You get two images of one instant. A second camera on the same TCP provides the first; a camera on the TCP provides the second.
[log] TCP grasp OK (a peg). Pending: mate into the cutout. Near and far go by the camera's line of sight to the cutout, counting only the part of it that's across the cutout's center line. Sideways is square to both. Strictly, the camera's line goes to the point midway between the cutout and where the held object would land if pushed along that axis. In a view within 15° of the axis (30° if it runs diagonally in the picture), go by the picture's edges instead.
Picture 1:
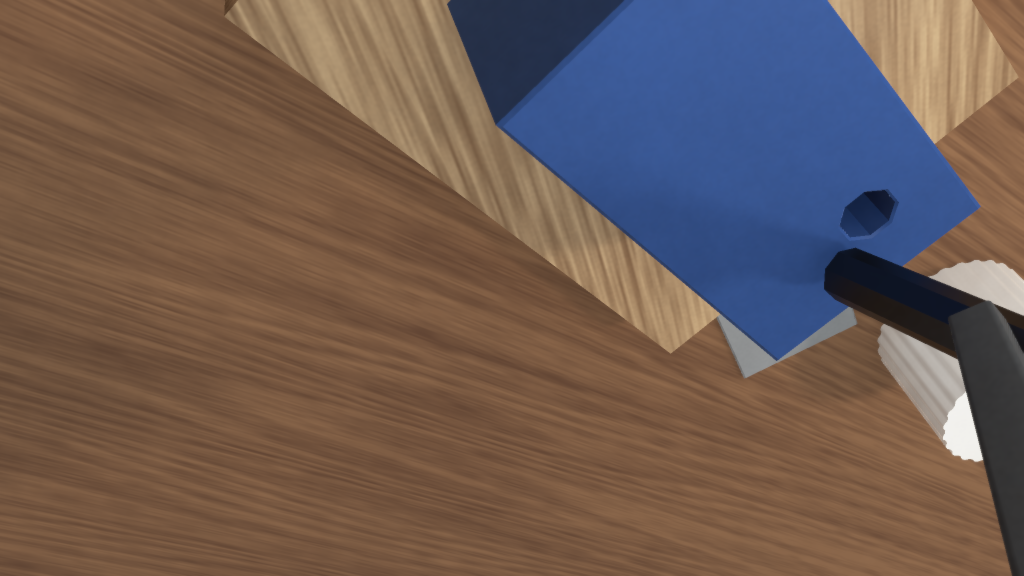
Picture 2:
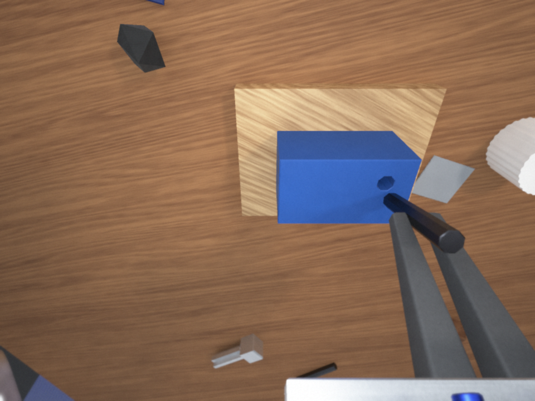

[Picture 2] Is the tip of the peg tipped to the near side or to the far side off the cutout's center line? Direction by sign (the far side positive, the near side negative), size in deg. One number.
18.9

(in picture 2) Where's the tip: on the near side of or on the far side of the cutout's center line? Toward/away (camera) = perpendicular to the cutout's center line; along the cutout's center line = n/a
Far side

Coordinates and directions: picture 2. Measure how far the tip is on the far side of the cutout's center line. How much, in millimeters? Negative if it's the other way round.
7.4

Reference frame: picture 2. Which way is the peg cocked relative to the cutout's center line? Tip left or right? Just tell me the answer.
Left

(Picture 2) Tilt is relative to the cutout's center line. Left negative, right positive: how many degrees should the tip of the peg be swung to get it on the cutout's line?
8.8°
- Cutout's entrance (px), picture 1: x=868, y=215
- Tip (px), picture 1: x=843, y=273
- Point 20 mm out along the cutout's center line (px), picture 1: x=956, y=314
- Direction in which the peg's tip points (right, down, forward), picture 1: [-0.39, -0.32, 0.86]
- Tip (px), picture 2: x=391, y=200
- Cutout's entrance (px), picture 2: x=385, y=183
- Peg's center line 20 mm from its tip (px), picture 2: x=409, y=212
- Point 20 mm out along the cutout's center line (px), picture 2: x=404, y=210
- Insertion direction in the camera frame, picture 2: [0.00, -0.56, 0.83]
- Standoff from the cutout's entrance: 2.5 mm
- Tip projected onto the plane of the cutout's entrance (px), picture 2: x=389, y=197
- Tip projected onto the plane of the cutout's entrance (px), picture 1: x=834, y=262
